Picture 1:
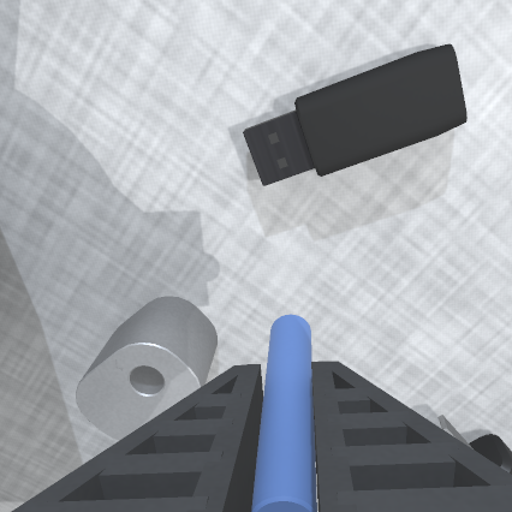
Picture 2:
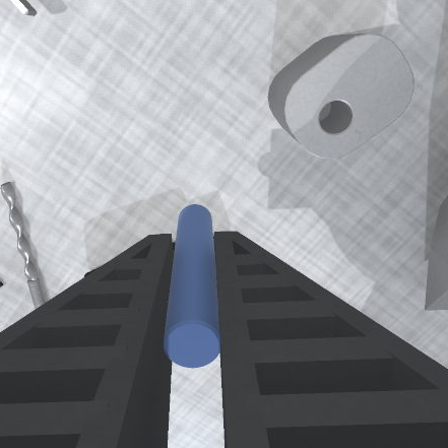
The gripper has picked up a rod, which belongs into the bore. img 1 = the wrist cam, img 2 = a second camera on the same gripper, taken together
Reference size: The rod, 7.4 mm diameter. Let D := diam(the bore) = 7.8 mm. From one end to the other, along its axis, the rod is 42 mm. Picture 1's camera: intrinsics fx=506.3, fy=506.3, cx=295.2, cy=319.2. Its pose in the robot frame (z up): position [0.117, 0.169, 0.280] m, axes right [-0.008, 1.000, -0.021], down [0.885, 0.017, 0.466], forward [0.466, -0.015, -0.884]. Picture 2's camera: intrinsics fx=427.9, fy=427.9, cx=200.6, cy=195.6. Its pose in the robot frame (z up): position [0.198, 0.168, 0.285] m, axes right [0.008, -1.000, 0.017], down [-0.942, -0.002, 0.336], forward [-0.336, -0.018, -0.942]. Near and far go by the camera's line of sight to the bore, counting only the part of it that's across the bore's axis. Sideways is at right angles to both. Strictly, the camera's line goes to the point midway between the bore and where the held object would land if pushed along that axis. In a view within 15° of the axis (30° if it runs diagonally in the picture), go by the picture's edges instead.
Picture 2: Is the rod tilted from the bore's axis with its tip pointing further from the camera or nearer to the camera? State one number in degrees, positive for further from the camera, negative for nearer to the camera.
1

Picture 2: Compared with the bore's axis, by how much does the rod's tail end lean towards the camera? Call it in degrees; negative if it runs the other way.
1

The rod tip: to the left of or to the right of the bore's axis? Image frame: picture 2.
left

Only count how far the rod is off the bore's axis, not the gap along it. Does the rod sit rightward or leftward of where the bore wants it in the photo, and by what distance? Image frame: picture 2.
Leftward, 39 mm
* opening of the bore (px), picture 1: (146,381)
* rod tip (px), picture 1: (290,331)
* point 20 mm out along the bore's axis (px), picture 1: (116,441)
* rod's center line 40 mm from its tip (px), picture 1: (284,505)
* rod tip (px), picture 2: (195,219)
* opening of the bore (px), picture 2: (336,117)
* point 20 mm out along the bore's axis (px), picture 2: (369,135)
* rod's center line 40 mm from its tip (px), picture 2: (192,334)
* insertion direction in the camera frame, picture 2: [-0.02, -0.34, 0.94]
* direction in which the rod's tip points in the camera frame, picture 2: [-0.01, -0.33, 0.95]
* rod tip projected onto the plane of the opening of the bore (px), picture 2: (194,199)
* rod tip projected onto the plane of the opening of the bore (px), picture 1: (292,301)
